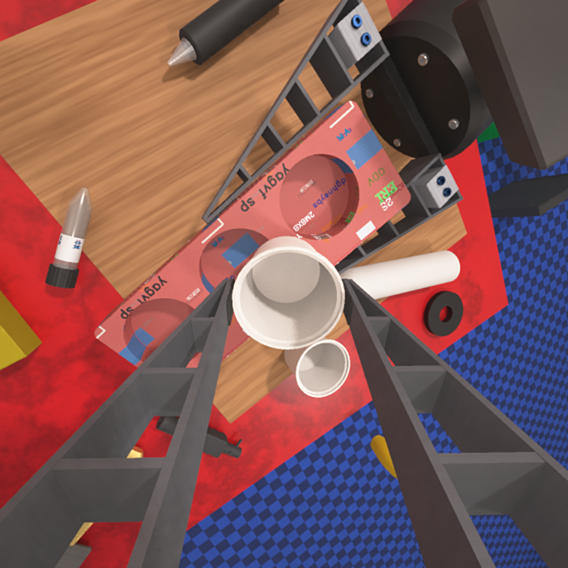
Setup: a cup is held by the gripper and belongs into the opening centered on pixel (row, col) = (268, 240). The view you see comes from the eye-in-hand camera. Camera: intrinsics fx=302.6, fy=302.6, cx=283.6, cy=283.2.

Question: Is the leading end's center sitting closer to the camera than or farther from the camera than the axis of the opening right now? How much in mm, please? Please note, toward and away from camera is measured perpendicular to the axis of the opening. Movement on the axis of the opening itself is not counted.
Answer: farther, 8.2 mm

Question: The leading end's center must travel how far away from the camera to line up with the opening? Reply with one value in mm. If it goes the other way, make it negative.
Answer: -8.2

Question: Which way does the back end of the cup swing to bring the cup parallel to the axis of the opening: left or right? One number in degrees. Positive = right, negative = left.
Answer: 9

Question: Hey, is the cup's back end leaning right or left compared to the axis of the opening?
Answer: left

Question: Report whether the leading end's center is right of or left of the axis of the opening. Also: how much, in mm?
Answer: right, 19.2 mm

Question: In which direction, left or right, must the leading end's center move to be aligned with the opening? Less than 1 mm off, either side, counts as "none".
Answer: left

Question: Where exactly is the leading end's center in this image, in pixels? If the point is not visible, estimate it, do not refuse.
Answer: [286, 271]

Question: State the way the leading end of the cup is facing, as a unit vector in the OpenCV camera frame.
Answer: [-0.02, -0.37, 0.93]

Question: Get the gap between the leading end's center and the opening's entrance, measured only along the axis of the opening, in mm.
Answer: 4.6 mm

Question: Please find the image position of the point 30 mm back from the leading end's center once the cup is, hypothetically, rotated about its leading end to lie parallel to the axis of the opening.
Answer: [301, 295]

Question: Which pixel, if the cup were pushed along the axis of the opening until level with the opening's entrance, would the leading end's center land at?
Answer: [284, 268]
